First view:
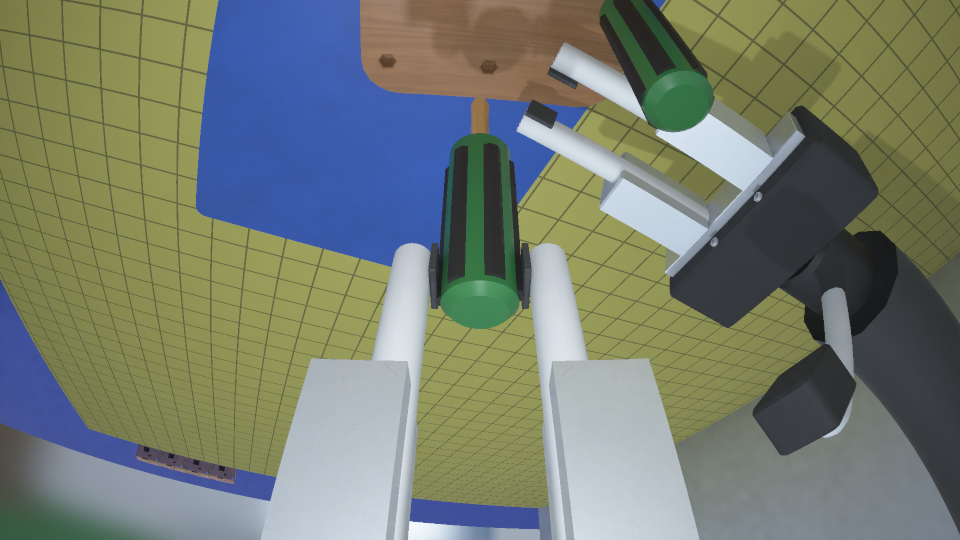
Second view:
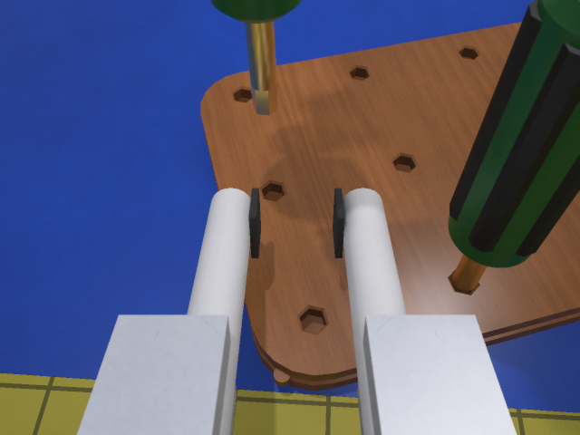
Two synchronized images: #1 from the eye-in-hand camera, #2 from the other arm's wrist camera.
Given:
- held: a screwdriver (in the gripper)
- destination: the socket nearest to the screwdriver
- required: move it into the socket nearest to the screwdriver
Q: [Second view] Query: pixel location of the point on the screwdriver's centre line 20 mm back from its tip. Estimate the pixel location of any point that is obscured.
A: [261, 53]

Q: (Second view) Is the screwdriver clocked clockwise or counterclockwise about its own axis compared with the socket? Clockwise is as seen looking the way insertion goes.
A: Counterclockwise

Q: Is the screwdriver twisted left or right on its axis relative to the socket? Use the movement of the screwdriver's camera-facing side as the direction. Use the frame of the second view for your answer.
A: Right

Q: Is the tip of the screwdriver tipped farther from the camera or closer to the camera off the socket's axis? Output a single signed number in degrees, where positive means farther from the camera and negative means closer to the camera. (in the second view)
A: -1

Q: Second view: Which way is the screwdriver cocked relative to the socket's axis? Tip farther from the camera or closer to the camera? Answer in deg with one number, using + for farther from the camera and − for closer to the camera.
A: -1

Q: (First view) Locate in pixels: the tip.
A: [479, 103]

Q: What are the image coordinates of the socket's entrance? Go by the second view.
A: [272, 190]

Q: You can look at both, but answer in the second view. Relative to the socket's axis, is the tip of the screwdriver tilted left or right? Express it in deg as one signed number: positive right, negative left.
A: 1

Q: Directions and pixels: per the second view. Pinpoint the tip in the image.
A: [265, 108]

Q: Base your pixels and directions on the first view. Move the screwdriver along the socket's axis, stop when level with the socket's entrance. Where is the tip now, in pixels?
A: [478, 66]

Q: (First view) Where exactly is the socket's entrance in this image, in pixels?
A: [489, 67]

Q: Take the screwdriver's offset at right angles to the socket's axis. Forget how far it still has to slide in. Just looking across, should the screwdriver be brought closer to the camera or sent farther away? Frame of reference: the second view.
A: closer

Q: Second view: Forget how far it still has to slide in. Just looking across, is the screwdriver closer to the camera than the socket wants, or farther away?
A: farther away

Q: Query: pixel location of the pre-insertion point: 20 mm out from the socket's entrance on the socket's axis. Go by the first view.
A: [490, 88]

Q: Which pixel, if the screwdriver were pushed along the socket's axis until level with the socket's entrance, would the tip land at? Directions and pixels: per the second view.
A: [269, 179]

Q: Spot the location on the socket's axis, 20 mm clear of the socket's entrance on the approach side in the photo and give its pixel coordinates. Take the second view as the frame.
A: [270, 152]
